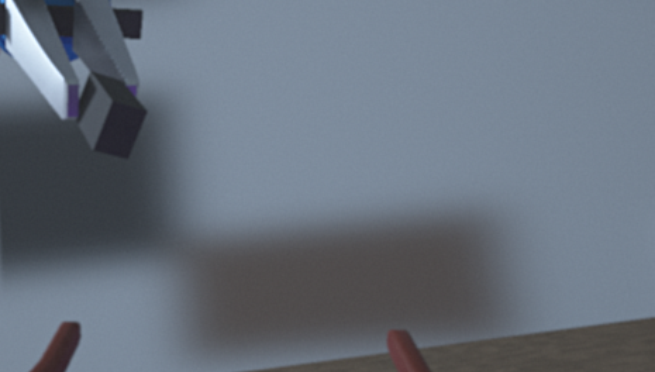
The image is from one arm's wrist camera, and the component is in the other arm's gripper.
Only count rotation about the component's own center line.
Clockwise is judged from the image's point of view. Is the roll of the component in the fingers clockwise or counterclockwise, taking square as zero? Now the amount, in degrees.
17 deg clockwise
